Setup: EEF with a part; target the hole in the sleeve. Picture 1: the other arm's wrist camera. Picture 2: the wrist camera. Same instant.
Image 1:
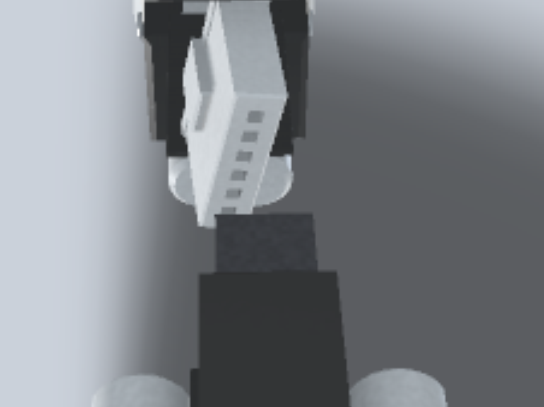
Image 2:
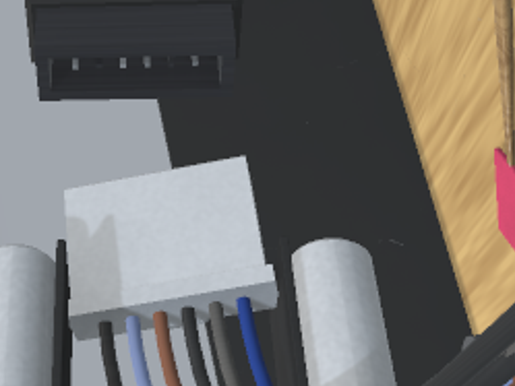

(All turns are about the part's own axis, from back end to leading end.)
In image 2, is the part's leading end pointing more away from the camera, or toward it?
Away
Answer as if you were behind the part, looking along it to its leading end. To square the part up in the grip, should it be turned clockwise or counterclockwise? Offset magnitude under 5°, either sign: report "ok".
Clockwise
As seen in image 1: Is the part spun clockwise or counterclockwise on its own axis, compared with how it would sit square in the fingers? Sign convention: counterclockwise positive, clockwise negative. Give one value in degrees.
-11
